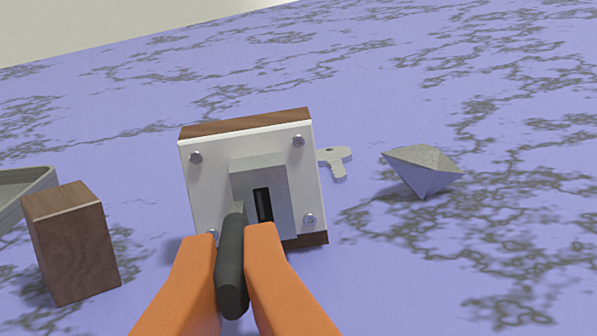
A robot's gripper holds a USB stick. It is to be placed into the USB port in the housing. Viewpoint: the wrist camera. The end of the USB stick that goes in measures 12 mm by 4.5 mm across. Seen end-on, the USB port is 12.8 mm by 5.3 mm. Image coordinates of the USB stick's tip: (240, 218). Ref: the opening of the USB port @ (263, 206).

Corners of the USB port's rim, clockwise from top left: (252, 189), (268, 186), (274, 222), (258, 225)
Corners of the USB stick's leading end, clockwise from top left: (229, 202), (244, 199), (251, 235), (237, 237)
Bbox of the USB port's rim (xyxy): [252, 186, 274, 225]
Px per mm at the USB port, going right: 3.1
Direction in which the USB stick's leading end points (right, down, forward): [0.02, -0.33, 0.94]
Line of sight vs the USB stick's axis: 23 degrees
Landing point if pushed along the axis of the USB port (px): (241, 207)
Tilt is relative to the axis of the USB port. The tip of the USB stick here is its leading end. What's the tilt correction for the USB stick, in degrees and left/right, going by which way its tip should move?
2° left
